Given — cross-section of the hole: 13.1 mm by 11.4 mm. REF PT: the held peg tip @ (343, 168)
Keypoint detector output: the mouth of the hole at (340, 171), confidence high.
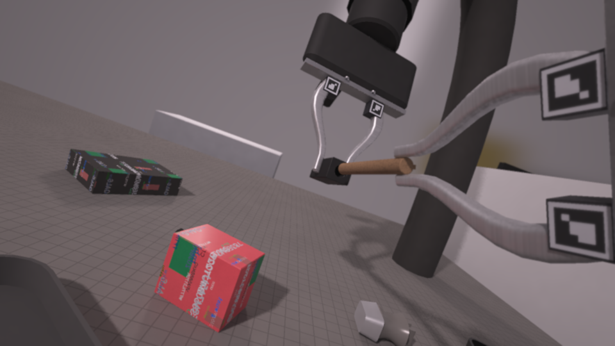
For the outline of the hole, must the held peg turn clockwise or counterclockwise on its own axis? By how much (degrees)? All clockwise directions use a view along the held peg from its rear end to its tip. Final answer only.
15.4° clockwise

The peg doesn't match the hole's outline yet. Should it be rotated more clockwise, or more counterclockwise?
It should be rotated more clockwise.

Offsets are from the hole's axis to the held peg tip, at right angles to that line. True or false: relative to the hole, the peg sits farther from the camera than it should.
False

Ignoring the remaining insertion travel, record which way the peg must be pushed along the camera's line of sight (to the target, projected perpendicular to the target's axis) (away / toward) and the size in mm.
Away, 4 mm

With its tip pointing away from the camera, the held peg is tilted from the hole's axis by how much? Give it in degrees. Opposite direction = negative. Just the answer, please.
-0.9

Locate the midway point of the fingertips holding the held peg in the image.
(398, 166)

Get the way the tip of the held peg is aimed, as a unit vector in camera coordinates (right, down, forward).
[-0.32, 0.01, 0.95]

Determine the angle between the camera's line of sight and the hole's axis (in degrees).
24.8

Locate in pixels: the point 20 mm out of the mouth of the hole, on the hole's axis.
(350, 171)

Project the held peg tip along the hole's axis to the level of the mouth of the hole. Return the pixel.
(336, 169)

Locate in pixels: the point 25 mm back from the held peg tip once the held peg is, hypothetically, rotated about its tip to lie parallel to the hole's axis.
(357, 168)
